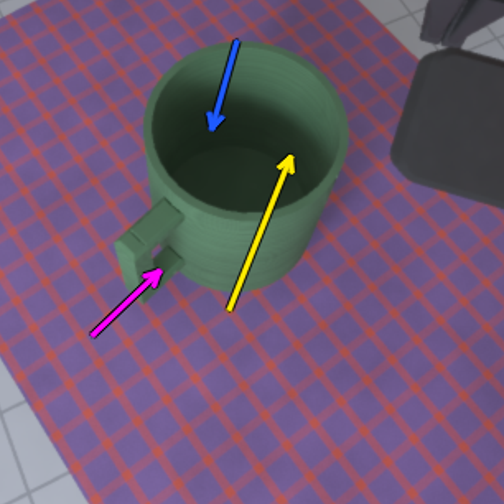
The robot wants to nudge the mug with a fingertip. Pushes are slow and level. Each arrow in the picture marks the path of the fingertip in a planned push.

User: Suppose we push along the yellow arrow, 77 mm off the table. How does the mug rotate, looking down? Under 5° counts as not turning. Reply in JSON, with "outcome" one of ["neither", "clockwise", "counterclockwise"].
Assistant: {"outcome": "counterclockwise"}
